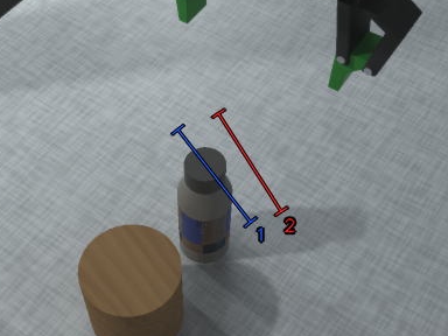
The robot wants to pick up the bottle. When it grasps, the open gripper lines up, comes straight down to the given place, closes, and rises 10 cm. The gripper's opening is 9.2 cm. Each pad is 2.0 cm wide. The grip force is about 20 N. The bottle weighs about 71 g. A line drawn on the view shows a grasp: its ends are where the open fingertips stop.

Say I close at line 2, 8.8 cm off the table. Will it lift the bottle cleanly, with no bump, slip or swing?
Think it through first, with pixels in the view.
Open fingertips: (218, 113) and (281, 211)
Way in: clear.
Between the pads: nothing. They close 0.8 cm to the side of it.
Answer: No
